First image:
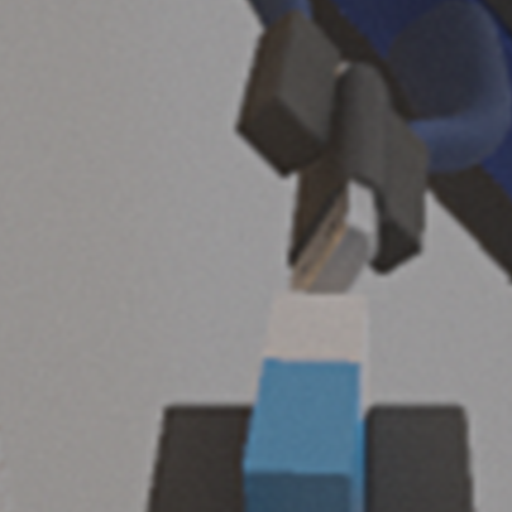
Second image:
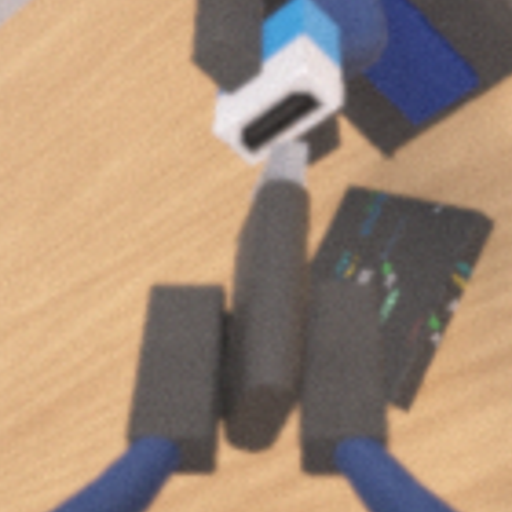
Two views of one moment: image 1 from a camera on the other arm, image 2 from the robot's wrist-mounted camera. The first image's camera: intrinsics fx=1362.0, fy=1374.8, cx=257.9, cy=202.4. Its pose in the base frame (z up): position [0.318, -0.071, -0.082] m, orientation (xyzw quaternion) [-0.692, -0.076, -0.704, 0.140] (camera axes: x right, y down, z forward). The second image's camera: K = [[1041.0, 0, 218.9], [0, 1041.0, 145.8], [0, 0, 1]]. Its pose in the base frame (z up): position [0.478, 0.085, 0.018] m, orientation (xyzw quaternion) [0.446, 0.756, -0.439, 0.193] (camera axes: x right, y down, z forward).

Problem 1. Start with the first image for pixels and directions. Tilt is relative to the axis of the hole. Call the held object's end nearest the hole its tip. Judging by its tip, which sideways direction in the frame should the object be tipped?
Left
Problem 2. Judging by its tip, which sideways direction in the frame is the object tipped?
Right
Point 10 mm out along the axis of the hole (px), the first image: (331, 301)
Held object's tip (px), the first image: (334, 279)
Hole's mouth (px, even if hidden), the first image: (324, 363)
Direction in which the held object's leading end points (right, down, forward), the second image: [0.08, -0.64, 0.76]
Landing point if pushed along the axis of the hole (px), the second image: (277, 120)
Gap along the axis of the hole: 14 mm
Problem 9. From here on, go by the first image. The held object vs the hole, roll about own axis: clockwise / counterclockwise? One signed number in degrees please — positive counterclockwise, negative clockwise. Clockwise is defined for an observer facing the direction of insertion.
31
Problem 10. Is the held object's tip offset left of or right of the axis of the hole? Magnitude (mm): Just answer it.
0 mm
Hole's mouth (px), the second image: (277, 119)
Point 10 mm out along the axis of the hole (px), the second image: (276, 158)
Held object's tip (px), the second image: (275, 174)
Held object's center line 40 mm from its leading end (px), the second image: (260, 405)
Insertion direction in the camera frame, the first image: [-0.12, 0.57, -0.81]
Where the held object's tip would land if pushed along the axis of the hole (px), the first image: (323, 363)
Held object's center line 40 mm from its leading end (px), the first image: (345, 112)
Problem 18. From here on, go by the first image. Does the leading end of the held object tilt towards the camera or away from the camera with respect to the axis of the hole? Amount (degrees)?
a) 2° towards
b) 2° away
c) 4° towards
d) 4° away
c
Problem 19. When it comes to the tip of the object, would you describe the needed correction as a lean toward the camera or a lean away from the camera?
Away
